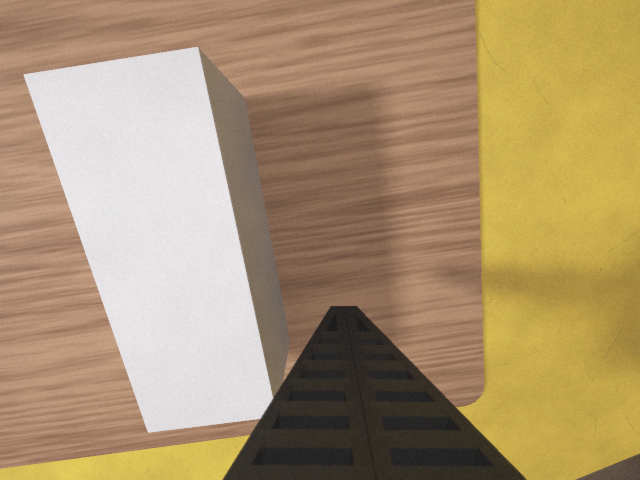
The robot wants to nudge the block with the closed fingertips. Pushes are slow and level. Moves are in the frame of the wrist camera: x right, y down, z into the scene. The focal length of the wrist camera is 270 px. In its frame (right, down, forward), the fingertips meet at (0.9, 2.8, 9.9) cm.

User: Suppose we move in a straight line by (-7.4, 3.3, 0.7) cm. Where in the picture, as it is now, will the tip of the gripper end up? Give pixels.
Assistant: (154, 393)

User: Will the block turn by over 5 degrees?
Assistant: Yes.
